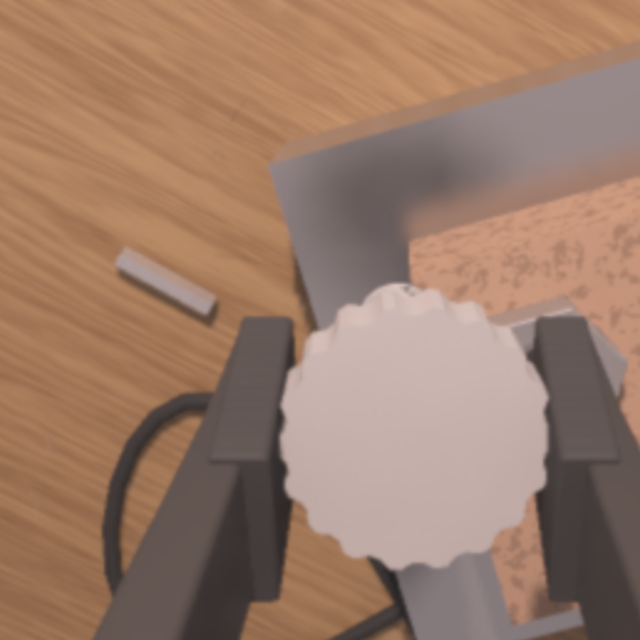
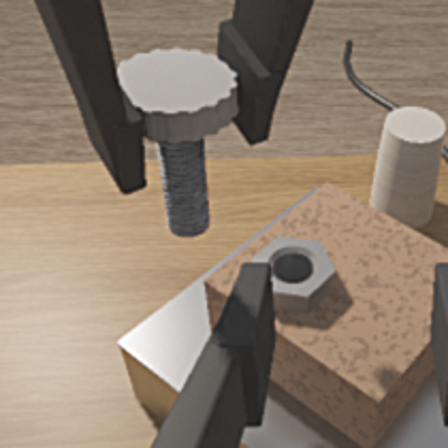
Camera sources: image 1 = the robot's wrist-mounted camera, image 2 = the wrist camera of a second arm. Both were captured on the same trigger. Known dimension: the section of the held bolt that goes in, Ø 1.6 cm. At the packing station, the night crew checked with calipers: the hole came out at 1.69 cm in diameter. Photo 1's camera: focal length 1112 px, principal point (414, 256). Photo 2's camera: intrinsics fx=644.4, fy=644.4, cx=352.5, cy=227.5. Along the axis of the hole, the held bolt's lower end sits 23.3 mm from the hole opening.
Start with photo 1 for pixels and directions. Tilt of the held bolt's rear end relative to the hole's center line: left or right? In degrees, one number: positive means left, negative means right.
-2
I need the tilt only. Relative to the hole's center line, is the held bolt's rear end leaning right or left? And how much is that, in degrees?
right, 2°
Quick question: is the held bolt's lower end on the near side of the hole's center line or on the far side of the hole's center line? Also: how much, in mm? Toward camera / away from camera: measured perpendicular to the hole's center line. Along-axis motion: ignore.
near side, 28.1 mm
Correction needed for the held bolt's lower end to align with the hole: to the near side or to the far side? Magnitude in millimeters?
far side, 28.1 mm
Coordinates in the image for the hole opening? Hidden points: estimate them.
(549, 385)
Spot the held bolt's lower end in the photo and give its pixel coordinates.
(398, 322)
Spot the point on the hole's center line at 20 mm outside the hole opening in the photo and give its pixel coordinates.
(563, 418)
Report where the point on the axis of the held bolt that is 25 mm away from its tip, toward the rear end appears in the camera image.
(404, 361)
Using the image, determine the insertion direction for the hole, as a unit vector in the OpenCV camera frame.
[-0.02, -0.22, 0.98]
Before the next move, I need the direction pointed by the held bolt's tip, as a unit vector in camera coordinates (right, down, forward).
[-0.05, -0.21, 0.98]
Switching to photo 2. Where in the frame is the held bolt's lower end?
(189, 224)
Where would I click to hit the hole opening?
(293, 264)
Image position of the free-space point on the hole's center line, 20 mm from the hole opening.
(293, 229)
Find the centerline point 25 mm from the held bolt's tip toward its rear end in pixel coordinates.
(183, 172)
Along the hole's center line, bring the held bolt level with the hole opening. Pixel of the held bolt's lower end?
(195, 266)
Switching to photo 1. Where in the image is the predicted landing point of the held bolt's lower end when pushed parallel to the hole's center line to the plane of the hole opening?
(398, 291)
